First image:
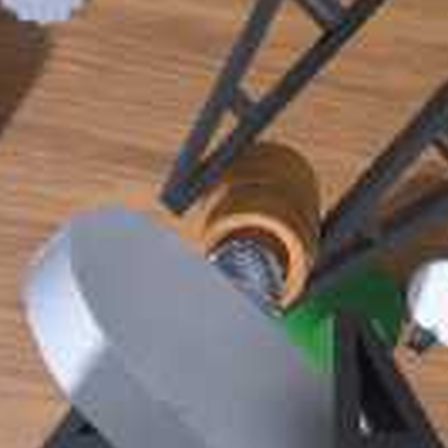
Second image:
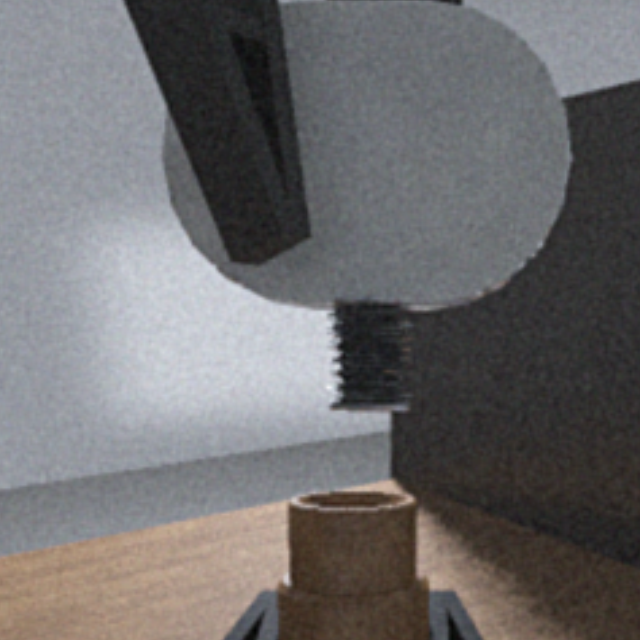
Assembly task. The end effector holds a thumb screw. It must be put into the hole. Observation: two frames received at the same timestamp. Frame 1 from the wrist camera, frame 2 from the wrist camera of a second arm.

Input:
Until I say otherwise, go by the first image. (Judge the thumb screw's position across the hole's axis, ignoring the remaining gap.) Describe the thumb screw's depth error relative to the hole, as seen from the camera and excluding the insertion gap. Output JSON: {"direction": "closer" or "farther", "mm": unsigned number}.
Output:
{"direction": "closer", "mm": 3.0}
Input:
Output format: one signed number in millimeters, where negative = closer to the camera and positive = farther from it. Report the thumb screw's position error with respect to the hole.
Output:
-3.0
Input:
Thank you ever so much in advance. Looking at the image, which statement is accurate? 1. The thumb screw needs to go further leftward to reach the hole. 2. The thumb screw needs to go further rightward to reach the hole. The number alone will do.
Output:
2
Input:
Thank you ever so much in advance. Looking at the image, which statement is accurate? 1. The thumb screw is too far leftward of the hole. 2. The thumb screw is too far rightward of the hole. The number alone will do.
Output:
1
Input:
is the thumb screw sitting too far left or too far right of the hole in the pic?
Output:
too far left
